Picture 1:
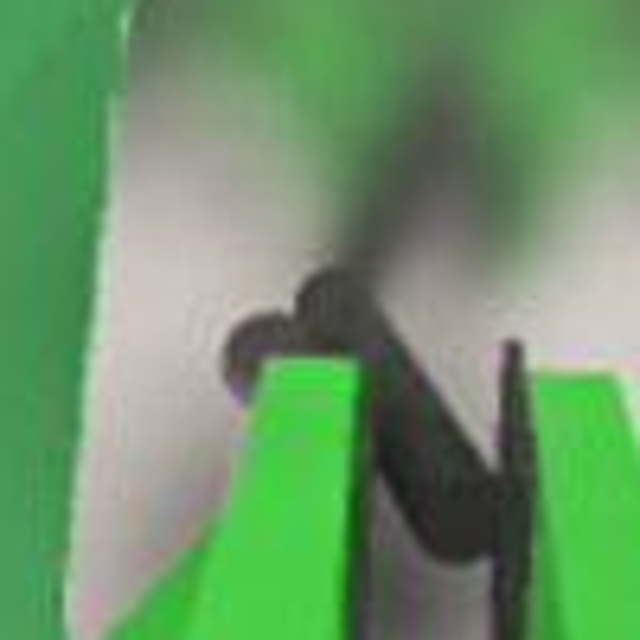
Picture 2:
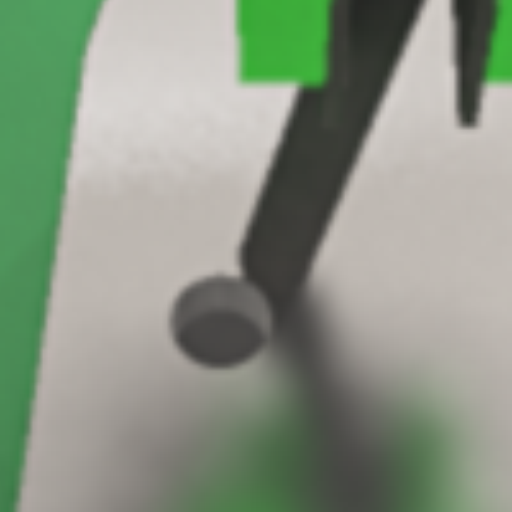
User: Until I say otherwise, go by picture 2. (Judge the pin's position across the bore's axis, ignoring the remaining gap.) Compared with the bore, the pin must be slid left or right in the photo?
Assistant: Left
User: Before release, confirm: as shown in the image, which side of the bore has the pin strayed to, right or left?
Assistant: Right
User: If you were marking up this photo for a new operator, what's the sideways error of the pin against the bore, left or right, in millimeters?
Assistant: Right, 3.5 mm
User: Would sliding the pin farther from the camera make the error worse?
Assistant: Yes
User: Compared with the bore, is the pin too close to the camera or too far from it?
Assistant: Too far
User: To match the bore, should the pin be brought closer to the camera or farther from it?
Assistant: Closer
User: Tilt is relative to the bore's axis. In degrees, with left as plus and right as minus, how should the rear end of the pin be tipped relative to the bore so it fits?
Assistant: +10°
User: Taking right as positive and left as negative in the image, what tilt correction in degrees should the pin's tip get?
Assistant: 10°
